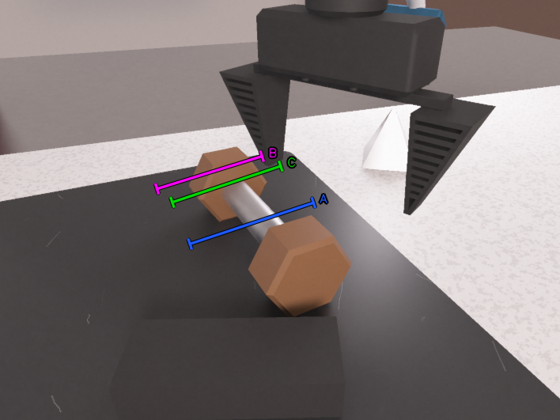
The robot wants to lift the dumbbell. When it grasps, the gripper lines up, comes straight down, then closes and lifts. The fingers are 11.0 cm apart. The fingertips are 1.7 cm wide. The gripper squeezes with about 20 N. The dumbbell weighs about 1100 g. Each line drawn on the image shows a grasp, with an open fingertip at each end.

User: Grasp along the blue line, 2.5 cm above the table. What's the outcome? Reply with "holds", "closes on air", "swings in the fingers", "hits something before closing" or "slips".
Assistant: holds
